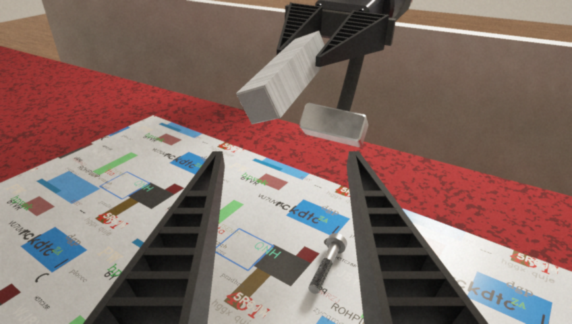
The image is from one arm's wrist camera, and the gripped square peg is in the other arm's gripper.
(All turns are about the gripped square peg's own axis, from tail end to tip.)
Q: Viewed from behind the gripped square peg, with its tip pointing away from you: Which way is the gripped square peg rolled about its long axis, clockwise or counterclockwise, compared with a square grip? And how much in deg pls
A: clockwise, 26 deg

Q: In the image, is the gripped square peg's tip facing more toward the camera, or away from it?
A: toward

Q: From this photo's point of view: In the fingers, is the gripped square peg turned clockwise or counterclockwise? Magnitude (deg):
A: counterclockwise, 26 deg
